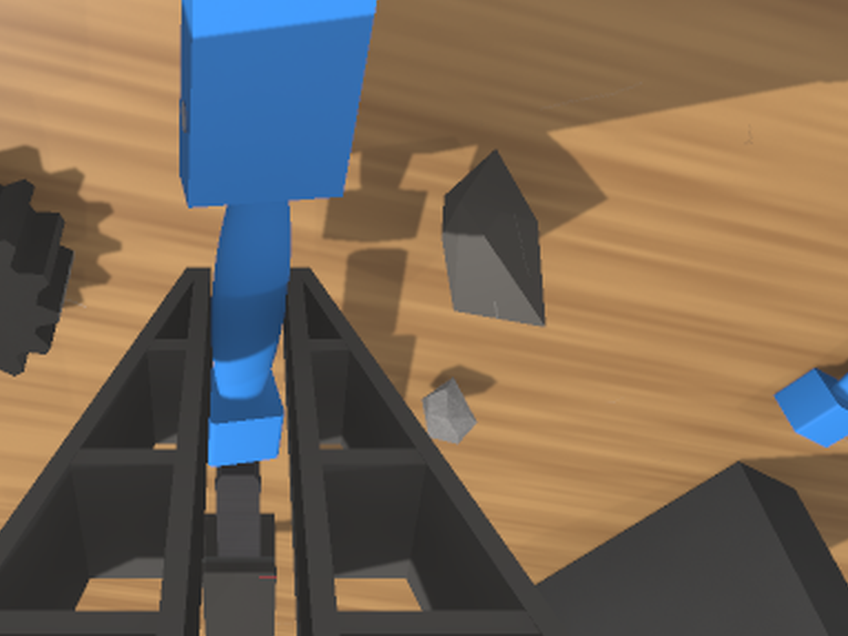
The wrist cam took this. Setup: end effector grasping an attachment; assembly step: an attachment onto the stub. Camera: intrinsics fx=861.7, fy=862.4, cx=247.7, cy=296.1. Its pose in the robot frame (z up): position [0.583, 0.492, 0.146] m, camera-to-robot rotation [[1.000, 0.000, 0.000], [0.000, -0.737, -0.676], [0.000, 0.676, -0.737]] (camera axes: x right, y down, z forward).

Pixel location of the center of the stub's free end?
(238, 462)

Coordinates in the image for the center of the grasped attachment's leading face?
(237, 435)

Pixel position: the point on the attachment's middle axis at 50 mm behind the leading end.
(257, 212)

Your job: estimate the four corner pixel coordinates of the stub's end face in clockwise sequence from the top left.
(222, 449), (254, 449), (254, 475), (221, 475)

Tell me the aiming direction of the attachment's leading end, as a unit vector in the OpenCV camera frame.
[-0.07, 0.73, 0.68]

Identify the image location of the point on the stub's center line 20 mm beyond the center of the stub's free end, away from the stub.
(237, 388)

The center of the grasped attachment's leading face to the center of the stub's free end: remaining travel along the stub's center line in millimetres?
3.2 mm

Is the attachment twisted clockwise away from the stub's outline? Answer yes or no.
No

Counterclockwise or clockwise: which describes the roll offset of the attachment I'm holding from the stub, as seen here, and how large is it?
Counterclockwise, 12°.

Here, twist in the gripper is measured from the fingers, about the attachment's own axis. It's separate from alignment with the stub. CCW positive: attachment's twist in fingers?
+12°

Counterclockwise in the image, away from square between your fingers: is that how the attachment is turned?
Yes

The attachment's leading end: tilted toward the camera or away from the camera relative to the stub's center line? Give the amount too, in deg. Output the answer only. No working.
0 degrees

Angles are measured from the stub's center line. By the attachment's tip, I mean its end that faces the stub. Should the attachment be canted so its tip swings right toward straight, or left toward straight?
Right

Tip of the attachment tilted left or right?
Left

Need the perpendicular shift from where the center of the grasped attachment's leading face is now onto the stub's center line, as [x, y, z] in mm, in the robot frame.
[0.2, 0.0, 3.6]

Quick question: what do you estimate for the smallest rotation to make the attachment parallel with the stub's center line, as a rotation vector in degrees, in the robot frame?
[0, 0, 4]

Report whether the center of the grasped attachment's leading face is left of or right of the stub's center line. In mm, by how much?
Left, 0.1 mm

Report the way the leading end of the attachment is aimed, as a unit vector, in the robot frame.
[-0.07, -1.00, 0.00]

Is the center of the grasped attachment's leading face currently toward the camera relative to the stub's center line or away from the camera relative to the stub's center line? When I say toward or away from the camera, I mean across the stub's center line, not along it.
Away

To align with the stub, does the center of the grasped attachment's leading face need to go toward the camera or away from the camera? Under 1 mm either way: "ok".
Toward

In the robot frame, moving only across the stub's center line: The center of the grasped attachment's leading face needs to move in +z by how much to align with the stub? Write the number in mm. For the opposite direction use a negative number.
3.6
